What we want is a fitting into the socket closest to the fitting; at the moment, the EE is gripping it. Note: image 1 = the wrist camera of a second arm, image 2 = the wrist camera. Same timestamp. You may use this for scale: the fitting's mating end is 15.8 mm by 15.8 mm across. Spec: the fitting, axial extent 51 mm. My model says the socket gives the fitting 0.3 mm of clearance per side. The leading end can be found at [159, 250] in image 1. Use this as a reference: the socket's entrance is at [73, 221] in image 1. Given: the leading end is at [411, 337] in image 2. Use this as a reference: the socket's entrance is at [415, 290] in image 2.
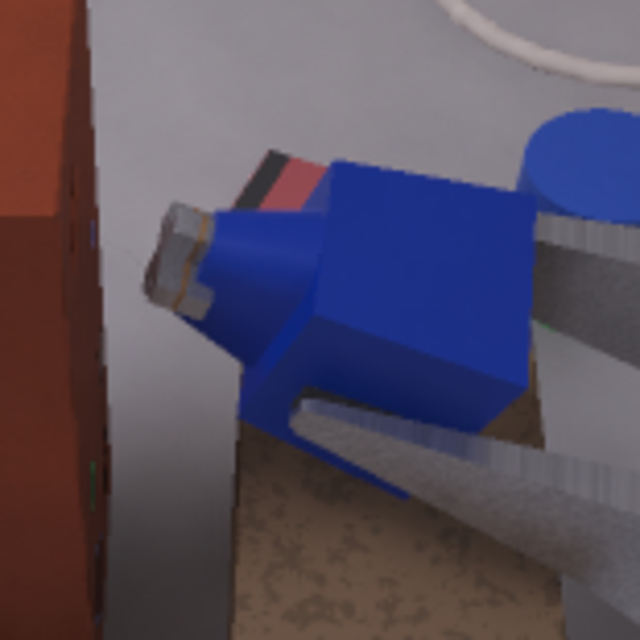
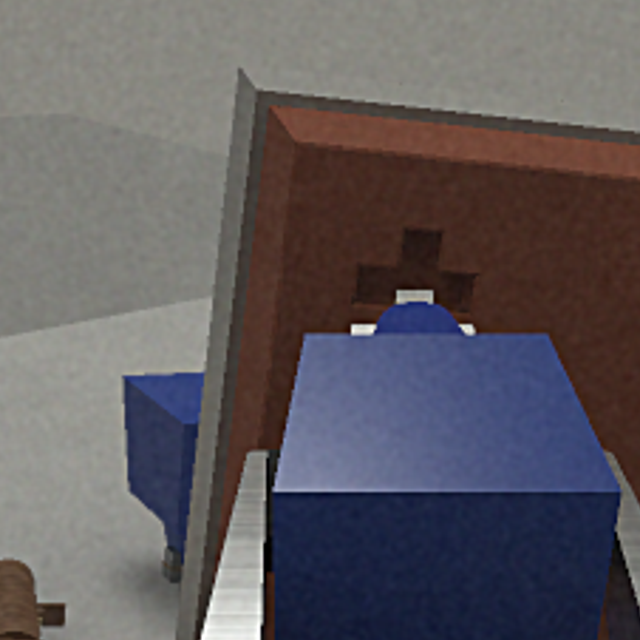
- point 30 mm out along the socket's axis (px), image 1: [276, 222]
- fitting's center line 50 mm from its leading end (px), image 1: [461, 351]
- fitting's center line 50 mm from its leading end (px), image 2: [436, 613]
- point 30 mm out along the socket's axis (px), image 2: [465, 355]
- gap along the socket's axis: 13 mm
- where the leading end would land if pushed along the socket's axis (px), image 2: [393, 310]
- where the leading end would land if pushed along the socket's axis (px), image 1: [73, 250]
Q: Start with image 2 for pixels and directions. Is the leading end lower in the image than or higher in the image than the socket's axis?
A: lower
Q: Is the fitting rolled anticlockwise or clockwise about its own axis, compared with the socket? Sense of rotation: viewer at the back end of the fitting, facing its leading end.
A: anticlockwise
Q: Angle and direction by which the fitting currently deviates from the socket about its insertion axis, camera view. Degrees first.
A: 9° counterclockwise
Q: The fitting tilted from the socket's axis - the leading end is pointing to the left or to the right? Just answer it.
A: right
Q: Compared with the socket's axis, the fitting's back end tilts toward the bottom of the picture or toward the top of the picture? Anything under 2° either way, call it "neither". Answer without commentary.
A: down
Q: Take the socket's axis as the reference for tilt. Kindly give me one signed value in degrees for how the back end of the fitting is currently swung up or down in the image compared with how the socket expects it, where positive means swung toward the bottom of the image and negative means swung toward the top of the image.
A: +19°
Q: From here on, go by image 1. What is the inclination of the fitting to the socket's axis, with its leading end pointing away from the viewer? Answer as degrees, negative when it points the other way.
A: -10
